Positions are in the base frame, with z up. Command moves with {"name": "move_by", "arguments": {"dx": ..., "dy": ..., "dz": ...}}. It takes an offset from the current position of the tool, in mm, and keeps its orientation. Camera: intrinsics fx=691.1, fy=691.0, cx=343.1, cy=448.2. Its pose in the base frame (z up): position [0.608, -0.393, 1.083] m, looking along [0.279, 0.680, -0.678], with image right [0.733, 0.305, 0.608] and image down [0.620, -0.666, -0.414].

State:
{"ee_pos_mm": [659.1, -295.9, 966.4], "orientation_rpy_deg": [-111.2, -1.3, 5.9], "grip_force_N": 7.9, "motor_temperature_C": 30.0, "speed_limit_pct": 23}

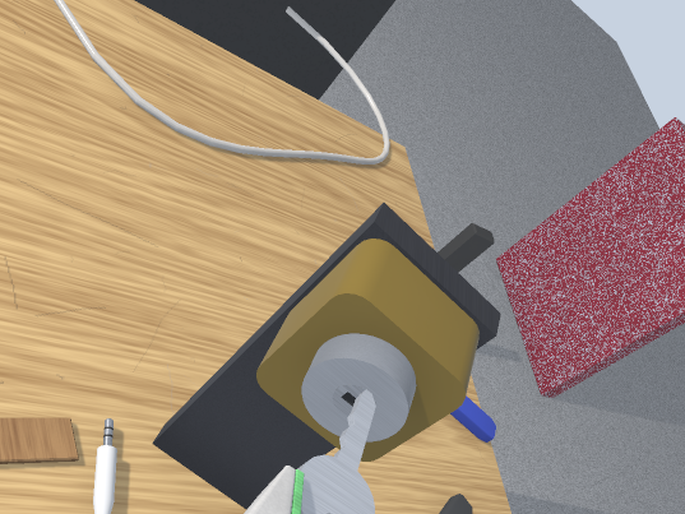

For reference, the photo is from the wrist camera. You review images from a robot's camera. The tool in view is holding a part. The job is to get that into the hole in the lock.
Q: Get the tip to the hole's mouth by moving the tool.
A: {"name": "move_by", "arguments": {"dx": 1.0, "dy": 3.3, "dz": -8.0}}
